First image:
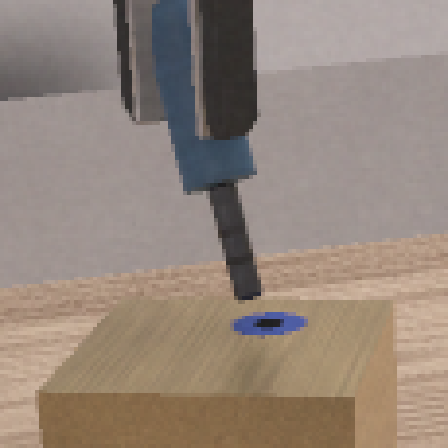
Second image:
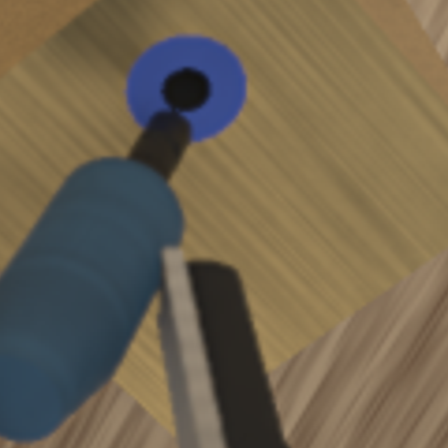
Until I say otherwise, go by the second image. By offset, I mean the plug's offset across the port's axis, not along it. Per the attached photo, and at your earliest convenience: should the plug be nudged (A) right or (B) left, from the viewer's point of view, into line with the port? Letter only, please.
A
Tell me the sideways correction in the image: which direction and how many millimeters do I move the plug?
Right, 1.7 mm
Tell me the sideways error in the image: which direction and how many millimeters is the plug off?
Left, 1.7 mm
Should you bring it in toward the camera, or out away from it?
In toward the camera
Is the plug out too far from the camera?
Yes
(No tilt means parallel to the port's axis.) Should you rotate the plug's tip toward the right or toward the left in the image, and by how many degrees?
Toward the left, 20°
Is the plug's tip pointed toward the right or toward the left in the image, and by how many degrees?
Toward the right, 20°
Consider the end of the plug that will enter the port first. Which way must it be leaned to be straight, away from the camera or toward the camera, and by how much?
Toward the camera, 6°
